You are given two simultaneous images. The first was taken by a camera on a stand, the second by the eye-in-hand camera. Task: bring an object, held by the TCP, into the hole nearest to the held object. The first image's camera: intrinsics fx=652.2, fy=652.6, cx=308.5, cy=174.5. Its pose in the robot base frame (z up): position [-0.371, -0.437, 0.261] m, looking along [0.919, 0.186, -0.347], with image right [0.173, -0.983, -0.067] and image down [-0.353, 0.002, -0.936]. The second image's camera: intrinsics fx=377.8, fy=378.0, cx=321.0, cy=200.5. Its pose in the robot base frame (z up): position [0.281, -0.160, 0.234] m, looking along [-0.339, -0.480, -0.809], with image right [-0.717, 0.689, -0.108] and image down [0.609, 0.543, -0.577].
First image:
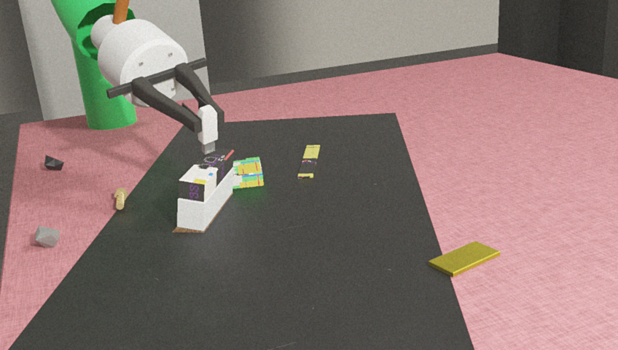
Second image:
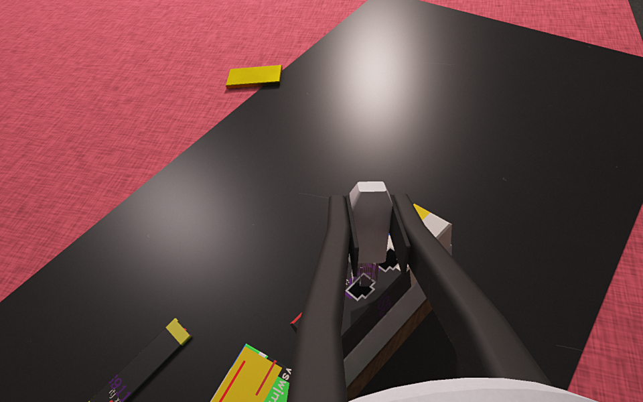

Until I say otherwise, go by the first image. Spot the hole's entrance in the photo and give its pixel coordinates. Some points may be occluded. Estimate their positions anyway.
(211, 159)
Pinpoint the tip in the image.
(208, 151)
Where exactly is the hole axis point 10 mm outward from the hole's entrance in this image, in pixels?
(211, 150)
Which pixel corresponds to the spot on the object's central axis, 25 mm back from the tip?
(207, 131)
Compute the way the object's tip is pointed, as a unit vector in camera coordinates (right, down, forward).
[-0.07, 0.76, 0.65]
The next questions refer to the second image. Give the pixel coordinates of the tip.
(364, 278)
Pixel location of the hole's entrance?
(360, 286)
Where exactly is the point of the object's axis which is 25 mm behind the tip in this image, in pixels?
(367, 238)
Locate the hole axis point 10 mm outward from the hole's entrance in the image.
(357, 276)
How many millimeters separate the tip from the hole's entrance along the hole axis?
9 mm
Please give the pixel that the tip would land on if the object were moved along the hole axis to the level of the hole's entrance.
(366, 287)
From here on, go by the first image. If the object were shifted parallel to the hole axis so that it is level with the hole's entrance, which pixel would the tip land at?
(208, 159)
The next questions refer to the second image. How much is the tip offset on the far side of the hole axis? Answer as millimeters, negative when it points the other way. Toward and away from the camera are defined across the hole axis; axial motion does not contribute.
-2
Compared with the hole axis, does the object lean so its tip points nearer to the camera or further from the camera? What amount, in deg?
12° nearer
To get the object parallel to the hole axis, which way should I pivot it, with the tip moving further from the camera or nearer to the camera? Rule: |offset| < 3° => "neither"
further
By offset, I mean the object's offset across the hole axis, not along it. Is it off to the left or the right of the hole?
right
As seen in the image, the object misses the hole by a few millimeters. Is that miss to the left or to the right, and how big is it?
To the right, 3 mm
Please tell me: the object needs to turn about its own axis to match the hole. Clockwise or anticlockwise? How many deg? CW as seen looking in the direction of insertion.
39° anticlockwise
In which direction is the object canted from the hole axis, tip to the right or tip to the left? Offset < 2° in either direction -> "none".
left
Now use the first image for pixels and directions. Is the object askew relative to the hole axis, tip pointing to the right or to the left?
right
